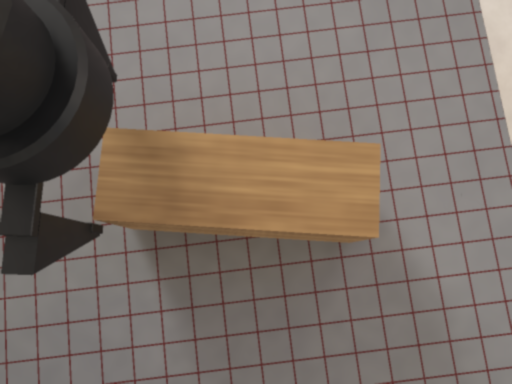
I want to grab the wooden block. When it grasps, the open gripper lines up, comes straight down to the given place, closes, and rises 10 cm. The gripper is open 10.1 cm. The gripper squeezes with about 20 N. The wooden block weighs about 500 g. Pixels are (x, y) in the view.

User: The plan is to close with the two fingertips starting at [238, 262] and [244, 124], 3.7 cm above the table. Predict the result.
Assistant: It's held firmly, and lifts cleanly.
